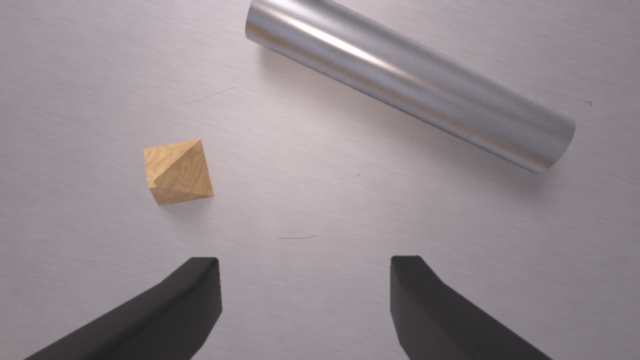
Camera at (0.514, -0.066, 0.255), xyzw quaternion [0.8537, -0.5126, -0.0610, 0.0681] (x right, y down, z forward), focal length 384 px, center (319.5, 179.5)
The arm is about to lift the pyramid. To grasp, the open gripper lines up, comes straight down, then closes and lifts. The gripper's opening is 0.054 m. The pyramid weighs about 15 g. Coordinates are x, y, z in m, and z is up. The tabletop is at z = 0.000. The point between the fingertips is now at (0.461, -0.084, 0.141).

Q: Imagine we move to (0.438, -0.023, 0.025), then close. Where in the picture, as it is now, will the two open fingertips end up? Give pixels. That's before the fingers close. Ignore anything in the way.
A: (170, 187) and (257, 186)

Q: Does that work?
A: No.

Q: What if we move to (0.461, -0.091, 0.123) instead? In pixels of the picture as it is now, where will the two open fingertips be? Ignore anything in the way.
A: (252, 272) and (399, 271)

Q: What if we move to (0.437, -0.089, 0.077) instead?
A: (247, 271) and (356, 270)

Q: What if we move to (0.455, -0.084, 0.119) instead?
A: (230, 273) and (373, 272)

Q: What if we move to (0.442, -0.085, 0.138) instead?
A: (204, 327) and (363, 327)

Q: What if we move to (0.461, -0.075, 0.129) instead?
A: (209, 259) and (363, 258)

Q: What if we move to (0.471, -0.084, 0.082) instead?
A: (266, 211) and (382, 210)

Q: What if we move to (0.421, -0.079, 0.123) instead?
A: (179, 343) and (319, 343)

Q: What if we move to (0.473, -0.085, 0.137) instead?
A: (244, 252) and (410, 250)
